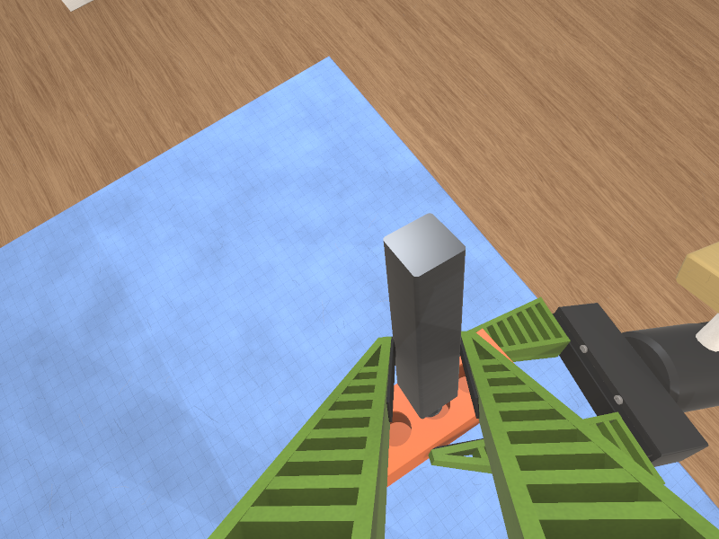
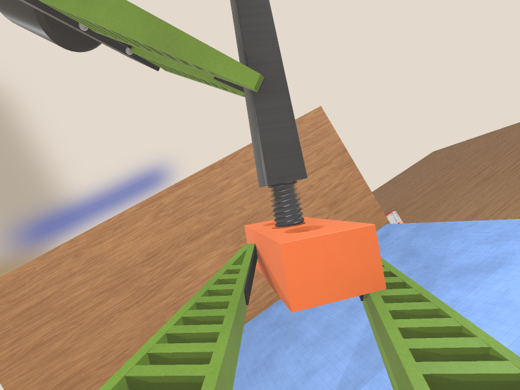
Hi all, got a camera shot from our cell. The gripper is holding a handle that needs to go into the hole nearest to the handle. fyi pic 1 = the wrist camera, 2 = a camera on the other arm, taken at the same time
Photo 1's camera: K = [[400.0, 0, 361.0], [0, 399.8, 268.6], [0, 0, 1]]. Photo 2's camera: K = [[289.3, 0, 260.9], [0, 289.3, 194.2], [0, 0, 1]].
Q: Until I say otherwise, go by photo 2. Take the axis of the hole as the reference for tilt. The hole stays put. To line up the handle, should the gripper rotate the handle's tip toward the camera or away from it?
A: Rotate the tip 2° toward the camera.
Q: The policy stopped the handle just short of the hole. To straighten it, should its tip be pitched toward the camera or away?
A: Its tip should be pitched toward the camera.
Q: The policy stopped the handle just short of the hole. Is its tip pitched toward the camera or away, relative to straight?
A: Its tip is pitched away from the camera.
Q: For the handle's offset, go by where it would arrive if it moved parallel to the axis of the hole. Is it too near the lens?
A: No
